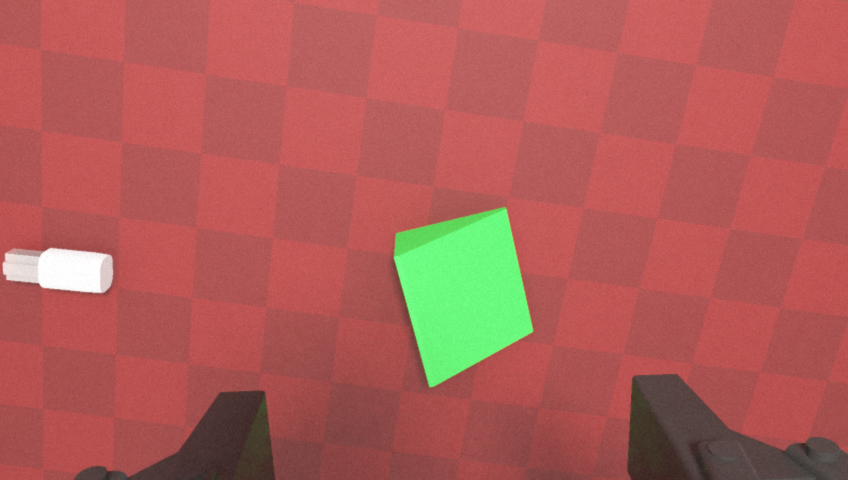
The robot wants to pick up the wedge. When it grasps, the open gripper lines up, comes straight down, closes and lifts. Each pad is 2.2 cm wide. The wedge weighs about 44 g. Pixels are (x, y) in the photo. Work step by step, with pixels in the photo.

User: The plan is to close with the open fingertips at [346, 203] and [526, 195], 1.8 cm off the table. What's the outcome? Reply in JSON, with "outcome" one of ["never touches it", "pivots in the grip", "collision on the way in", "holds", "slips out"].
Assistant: Way in: clear.
Between the pads: nothing. They close 0.3 cm to the side of it.
Answer: {"outcome": "never touches it"}
